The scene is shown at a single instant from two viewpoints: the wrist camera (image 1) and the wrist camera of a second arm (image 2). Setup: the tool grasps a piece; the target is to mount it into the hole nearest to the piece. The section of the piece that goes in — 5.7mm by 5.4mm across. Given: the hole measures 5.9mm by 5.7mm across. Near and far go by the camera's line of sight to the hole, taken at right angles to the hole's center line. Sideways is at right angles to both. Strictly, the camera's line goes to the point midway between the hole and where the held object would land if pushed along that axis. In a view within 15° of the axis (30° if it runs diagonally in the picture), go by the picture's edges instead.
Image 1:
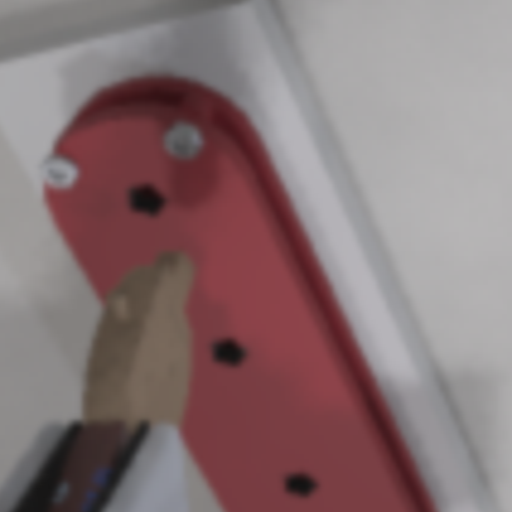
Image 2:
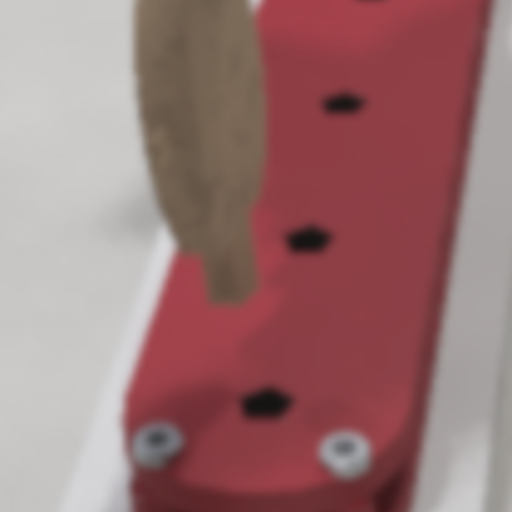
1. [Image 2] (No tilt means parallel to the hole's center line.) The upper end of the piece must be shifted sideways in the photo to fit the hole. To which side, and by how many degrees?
Right, 3.0°

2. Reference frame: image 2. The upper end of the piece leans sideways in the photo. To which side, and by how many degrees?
Left, 3.0°

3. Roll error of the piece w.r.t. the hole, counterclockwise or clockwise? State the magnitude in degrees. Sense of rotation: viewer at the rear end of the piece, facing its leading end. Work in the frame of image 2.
Can't tell exactly from this view: somewhere between 18.0 degrees clockwise and 12.0 degrees counterclockwise. I'd look again from closer, or from another side.

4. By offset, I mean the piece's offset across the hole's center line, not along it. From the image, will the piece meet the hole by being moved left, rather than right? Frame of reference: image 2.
No

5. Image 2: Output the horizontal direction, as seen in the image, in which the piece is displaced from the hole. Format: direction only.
left

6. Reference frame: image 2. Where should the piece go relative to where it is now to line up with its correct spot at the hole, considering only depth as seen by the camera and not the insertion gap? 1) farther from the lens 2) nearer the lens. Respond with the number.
2

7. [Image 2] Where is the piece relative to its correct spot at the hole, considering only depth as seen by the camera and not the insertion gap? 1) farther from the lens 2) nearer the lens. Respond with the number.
1

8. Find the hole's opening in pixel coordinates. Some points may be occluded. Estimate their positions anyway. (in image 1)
(146, 200)

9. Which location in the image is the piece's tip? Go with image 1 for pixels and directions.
(174, 264)

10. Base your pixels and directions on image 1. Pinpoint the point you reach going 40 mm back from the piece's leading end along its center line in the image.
(115, 454)

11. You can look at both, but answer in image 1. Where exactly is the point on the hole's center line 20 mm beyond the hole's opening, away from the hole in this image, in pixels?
(109, 281)

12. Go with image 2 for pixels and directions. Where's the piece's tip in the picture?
(231, 293)

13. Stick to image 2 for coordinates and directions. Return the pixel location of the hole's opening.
(265, 404)

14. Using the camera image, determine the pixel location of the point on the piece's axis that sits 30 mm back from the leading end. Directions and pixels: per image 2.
(194, 39)

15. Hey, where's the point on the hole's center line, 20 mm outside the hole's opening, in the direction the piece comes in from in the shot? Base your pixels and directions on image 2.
(253, 241)

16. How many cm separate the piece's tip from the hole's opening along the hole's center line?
0.9 cm

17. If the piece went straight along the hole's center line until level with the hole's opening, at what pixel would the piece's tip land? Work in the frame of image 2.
(237, 366)

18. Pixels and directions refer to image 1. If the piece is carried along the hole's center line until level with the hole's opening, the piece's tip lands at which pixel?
(189, 227)

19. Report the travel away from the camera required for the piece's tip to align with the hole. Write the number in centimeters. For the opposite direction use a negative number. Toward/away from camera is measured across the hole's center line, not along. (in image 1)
-0.2

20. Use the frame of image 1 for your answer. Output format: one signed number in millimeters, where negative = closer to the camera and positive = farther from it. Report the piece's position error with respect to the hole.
2
